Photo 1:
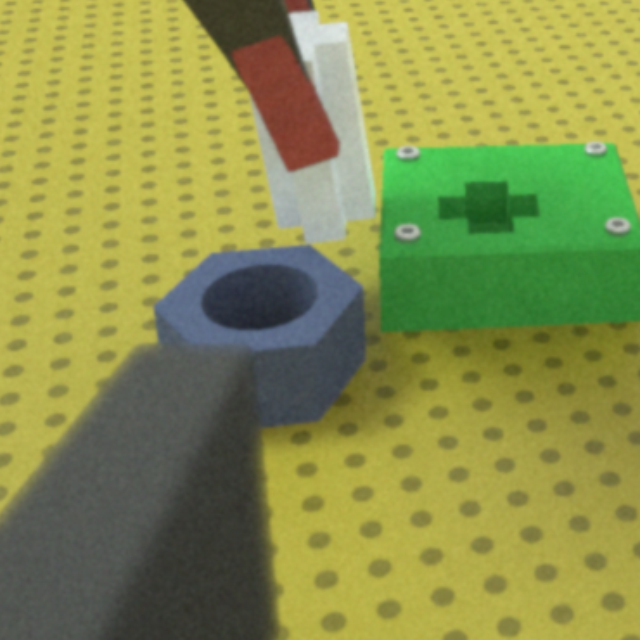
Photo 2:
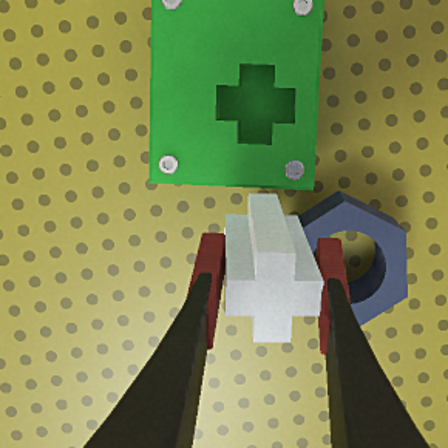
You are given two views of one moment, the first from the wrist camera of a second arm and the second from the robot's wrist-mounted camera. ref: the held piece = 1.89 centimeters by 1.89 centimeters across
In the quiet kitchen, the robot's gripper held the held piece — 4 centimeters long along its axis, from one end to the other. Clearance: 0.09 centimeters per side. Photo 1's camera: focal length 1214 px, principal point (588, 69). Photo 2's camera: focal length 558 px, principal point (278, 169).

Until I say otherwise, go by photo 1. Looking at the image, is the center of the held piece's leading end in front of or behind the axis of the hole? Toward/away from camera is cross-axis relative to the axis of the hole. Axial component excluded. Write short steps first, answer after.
Tip at (327, 212), hole at (488, 206)
Gap along the axis ≈ 1.5 mm
Pushed straight in, it lands at (328, 218)
Its miss has a component of 5.9 px toward the viewer
Scale that way ≈ 2.55 px/mm
Offset = 5.9 / 2.55 = 2.3 mm
=> in front
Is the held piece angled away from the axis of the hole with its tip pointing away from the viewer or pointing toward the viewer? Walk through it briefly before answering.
If it were straight, the held piece would be seen about 59° from end-on
It's seen about 54° from end-on
Its tail end leans 59 - 54 = 5° toward the viewer, so its tip points away from the viewer
=> away
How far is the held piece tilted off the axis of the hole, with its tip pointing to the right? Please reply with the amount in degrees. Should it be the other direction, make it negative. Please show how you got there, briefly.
Tip at (327, 212)
10 mm back along its center line: (320, 171)
If it were straight, that would be at (325, 168)
The difference has a component of 5.3 px to the left
At about 5.2 px/mm, that's 5.3 / 5.2 = 1.0 mm
Its tail end leans asin(1.0 / 10) = 6° that way, so its tip points to the right
=> 6
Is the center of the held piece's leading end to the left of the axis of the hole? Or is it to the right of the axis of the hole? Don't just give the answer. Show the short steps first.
Tip at (327, 212), hole at (488, 206)
Gap along the axis ≈ 1.5 mm
Pushed straight in, it lands at (328, 218)
Its miss has a component of 160.7 px to the left
Scale that way ≈ 4.97 px/mm
Offset = 160.7 / 4.97 = 32.3 mm
=> left
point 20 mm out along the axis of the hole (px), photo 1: (489, 119)
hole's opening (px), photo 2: (255, 104)
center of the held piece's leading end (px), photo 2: (261, 228)
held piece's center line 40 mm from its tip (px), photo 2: (274, 297)
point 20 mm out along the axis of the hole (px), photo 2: (252, 106)
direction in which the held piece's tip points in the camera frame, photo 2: [-0.09, -0.24, 0.97]
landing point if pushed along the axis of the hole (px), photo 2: (261, 226)
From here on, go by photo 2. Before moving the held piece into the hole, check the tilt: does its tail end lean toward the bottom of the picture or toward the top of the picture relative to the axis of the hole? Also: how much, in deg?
down, 6 degrees
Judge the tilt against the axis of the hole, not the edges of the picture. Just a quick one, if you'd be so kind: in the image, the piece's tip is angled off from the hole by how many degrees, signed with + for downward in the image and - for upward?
-6°
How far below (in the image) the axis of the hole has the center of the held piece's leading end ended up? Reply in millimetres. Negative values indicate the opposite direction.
32.4
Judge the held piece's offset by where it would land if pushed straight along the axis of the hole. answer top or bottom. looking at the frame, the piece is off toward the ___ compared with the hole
bottom
